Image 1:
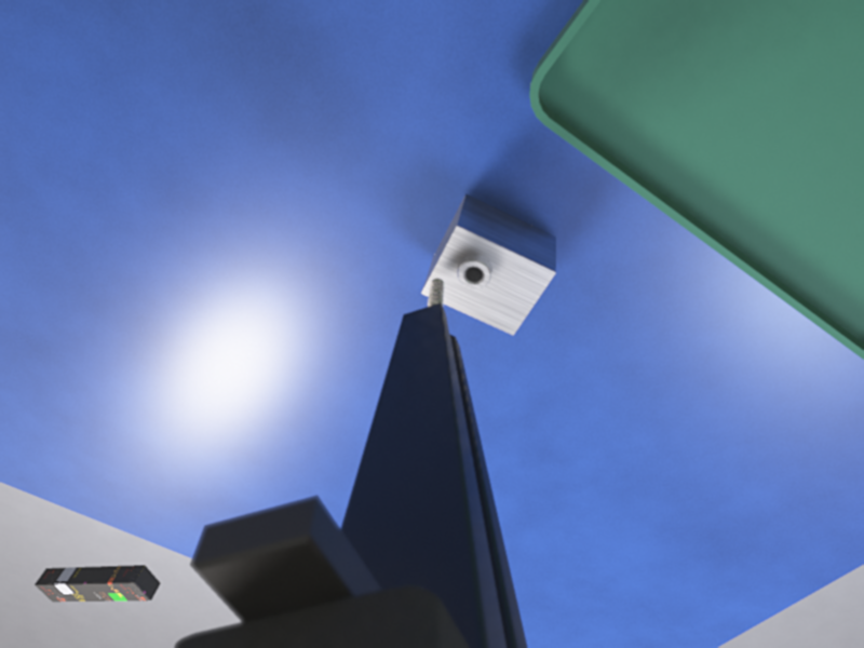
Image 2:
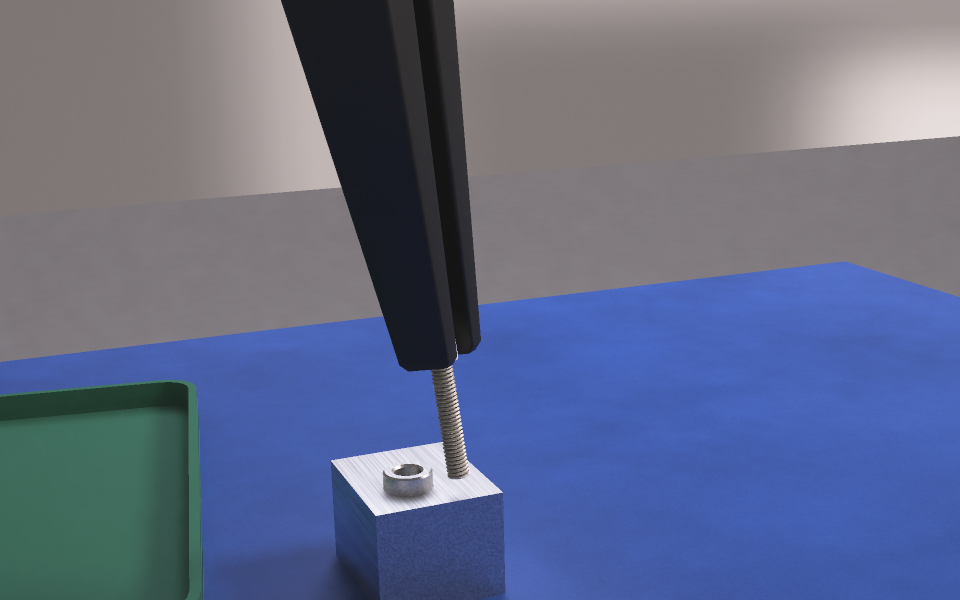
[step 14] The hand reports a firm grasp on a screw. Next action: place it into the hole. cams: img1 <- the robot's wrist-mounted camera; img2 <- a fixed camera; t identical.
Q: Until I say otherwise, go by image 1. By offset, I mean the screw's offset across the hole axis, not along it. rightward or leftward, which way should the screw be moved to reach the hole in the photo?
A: rightward
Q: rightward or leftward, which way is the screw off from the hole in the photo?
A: leftward
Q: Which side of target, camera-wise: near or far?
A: Far.
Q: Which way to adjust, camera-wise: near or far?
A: Near.
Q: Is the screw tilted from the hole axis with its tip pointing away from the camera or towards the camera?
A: away
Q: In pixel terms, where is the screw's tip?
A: (437, 284)
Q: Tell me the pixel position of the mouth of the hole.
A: (473, 275)
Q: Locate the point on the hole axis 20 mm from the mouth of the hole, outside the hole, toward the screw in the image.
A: (466, 310)
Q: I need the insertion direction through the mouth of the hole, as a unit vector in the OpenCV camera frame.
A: [0.16, -0.58, 0.80]
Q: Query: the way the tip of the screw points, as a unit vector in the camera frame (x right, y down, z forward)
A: [0.05, -0.54, 0.84]
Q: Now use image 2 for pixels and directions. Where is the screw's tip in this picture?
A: (458, 475)
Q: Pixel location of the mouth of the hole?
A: (407, 469)
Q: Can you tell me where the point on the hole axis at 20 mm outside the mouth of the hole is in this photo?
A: (403, 384)
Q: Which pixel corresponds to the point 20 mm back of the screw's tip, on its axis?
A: (444, 388)
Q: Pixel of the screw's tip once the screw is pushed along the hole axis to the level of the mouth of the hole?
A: (458, 477)
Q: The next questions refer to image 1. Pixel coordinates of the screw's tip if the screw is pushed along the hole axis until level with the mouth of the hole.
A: (437, 283)
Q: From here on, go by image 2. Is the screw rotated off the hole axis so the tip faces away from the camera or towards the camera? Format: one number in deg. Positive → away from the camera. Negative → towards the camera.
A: -2
